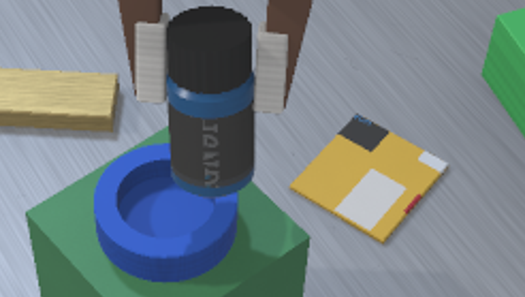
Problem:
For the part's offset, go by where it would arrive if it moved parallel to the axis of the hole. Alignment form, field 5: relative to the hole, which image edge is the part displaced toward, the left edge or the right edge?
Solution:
Right edge
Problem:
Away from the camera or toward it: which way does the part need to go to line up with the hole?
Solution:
away
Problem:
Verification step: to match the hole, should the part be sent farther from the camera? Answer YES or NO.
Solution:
YES
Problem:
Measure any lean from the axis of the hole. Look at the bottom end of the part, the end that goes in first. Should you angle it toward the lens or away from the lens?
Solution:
away
